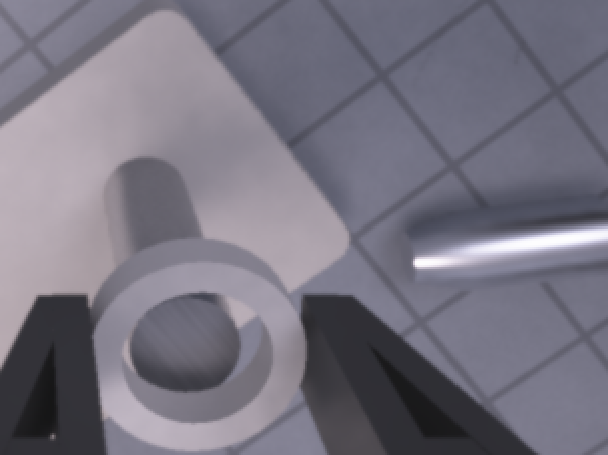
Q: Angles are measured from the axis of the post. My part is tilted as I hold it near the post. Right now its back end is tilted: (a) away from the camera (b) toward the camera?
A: a

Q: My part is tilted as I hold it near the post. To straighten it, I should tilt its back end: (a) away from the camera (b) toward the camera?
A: b

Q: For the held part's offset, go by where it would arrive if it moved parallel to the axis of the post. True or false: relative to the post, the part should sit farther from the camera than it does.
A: True

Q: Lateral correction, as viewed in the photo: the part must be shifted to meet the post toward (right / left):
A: Left

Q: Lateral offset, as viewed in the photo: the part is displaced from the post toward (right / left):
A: Right
